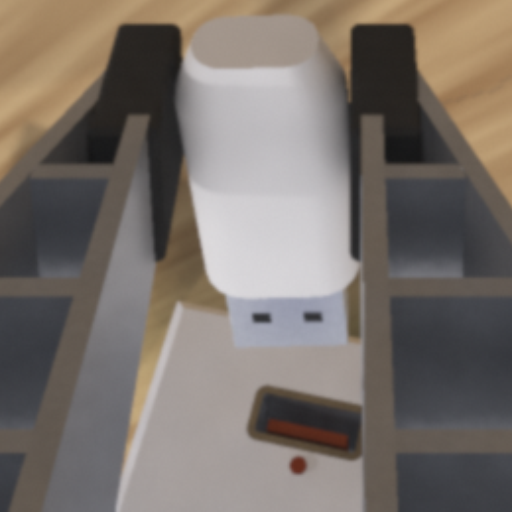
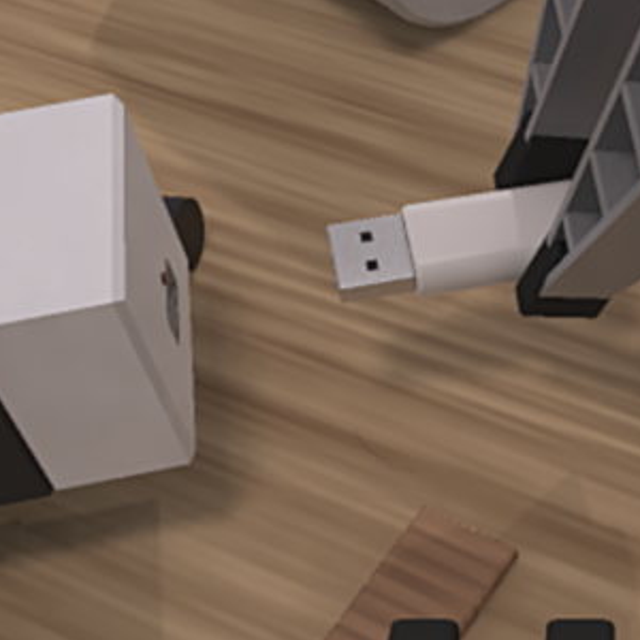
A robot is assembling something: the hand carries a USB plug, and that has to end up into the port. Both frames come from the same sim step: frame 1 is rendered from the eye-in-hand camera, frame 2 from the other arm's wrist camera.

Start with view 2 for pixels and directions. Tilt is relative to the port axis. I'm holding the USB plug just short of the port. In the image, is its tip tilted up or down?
Up

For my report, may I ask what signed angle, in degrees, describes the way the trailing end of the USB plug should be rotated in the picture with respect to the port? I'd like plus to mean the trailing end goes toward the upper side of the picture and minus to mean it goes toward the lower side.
+2°

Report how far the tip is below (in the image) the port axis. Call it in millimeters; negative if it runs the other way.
-1

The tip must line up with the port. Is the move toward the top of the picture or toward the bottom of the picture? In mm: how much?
down, 1 mm

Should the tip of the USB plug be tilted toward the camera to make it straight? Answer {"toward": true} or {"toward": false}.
{"toward": false}

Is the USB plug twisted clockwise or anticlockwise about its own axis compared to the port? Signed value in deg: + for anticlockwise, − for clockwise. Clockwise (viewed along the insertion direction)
12

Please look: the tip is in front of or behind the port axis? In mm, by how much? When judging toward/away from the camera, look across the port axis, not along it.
0 mm

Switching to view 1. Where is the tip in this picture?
[292, 328]

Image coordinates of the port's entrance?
[308, 422]

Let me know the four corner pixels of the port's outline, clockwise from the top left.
[264, 392], [363, 413], [354, 453], [253, 431]

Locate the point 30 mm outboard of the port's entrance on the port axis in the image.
[298, 306]

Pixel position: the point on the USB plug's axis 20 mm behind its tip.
[277, 215]

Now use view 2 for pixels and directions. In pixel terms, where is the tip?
[333, 264]

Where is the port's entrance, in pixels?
[172, 301]

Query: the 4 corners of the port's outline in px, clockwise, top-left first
[167, 262], [175, 282], [177, 340], [168, 320]

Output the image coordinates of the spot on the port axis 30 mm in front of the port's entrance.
[362, 264]

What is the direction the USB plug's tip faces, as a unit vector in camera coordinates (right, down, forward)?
[-0.97, 0.17, -0.17]

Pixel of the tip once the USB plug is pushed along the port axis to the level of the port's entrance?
[171, 295]

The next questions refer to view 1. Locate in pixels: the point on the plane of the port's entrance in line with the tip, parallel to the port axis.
[301, 424]
